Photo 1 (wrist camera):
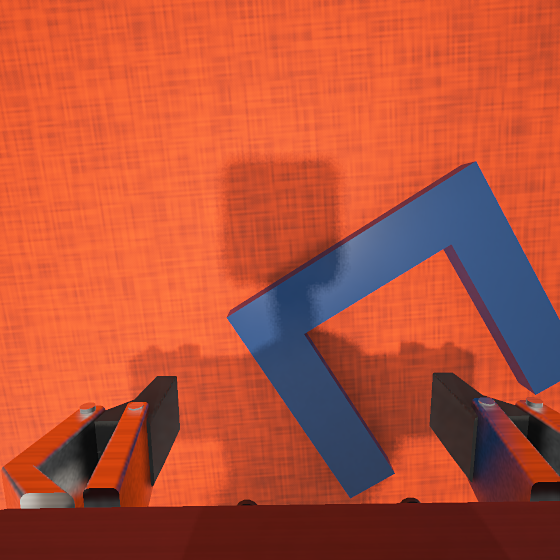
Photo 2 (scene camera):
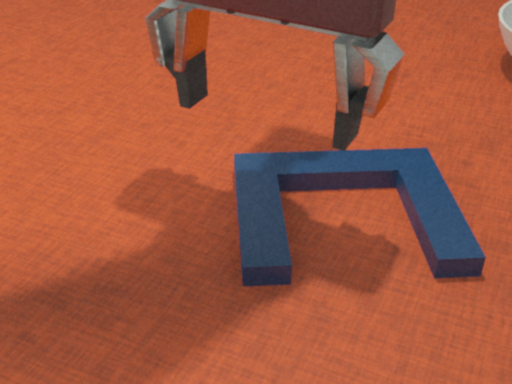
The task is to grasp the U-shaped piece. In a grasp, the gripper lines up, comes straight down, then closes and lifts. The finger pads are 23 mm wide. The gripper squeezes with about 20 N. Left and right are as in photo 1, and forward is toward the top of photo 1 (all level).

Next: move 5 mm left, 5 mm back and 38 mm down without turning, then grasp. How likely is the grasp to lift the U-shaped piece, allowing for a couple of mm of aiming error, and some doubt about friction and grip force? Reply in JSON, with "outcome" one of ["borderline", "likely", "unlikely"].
{"outcome": "unlikely"}

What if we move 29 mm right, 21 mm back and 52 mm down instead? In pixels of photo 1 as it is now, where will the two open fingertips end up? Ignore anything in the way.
(259, 391) and (445, 389)

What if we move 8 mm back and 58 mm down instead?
(205, 364) and (388, 362)

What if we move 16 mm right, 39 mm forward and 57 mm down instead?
(233, 280) and (424, 278)

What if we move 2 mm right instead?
(183, 403) and (436, 400)

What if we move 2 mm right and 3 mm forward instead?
(183, 396) and (437, 393)
